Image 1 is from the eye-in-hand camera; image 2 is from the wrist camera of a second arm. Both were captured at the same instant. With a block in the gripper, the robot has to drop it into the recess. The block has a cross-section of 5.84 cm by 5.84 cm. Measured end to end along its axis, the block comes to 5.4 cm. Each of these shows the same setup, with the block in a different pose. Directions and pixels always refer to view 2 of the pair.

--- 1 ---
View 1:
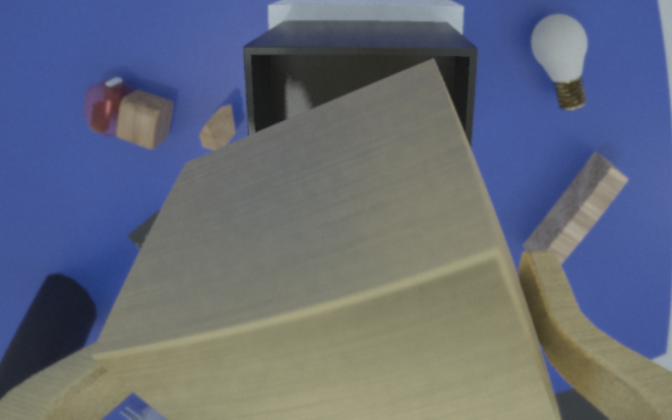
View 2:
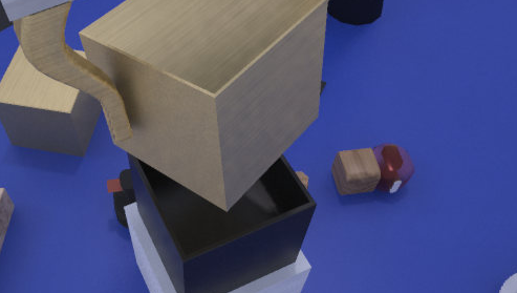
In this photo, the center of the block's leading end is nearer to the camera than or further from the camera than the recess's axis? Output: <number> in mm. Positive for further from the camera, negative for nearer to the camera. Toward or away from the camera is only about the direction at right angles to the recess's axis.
1.6

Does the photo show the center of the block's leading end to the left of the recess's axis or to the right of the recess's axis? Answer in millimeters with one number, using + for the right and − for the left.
-2.2

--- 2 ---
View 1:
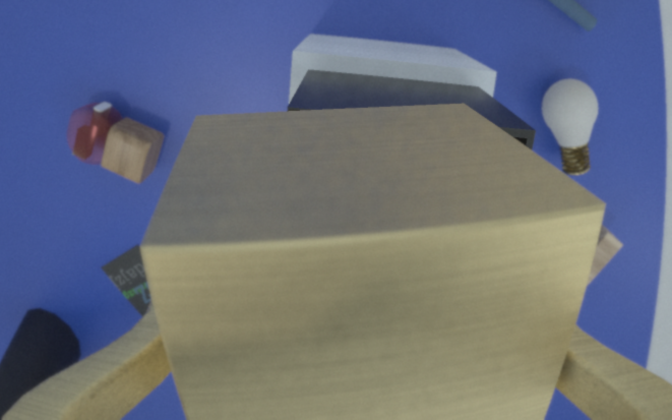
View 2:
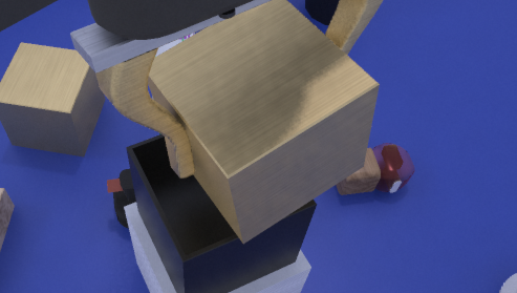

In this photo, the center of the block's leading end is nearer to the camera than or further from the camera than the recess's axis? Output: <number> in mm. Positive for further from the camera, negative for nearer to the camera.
3.7

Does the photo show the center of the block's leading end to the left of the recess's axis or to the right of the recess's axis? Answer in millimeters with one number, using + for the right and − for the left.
18.3

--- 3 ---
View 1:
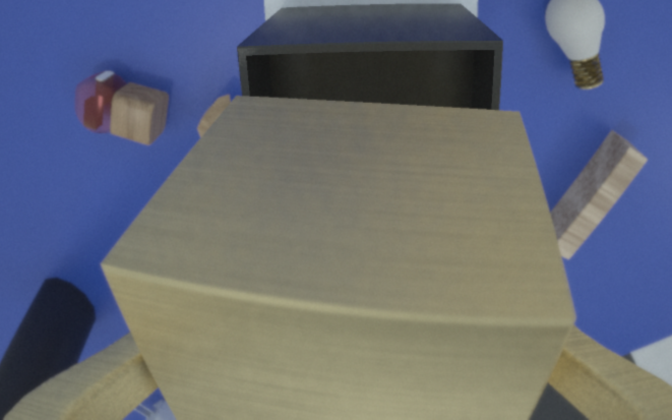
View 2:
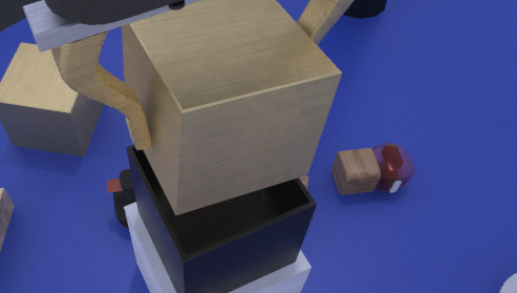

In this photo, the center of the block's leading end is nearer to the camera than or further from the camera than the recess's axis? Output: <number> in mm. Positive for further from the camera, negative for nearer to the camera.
4.7

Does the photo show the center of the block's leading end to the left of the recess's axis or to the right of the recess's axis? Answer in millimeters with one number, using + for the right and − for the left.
-2.7
